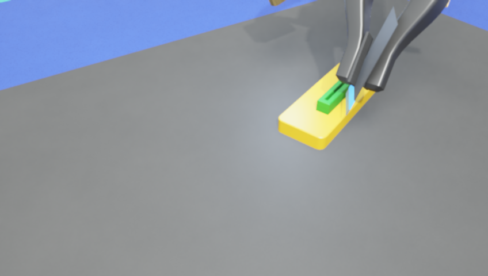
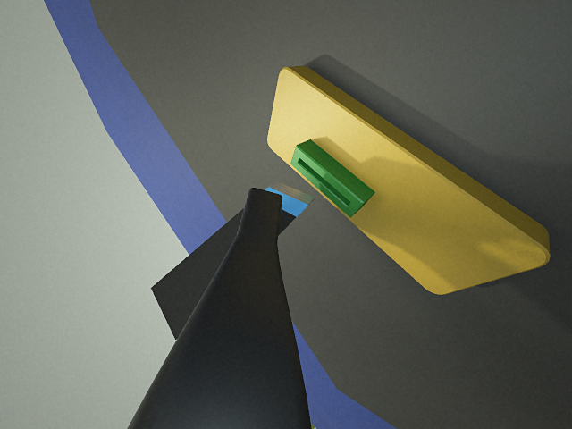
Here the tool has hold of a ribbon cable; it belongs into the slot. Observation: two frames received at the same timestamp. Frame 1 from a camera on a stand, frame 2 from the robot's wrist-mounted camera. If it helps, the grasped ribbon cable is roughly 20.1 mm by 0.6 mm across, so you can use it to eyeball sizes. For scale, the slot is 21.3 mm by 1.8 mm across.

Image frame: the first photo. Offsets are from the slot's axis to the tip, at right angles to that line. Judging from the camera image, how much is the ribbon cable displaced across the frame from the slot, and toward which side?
7 mm toward the right

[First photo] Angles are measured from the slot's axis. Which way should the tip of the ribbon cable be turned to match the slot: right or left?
Right

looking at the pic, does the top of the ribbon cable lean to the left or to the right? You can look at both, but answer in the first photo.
right

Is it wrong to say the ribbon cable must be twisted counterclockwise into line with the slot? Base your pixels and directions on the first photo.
Yes

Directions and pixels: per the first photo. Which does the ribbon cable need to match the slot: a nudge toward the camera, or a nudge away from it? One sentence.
It needs a nudge away from the camera.

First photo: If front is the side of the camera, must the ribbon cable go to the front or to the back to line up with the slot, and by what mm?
To the back, 12 mm.

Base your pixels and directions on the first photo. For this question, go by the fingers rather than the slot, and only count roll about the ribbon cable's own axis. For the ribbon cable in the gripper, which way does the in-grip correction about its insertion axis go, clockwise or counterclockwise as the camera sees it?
clockwise

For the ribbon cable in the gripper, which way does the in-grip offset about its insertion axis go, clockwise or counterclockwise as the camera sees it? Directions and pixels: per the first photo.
counterclockwise
